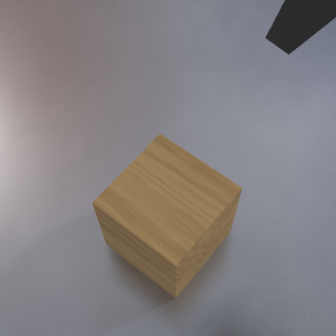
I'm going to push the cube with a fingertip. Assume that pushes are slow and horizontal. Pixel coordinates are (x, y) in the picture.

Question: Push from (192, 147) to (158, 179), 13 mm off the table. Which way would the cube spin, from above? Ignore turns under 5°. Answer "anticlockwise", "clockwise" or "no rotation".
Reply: anticlockwise
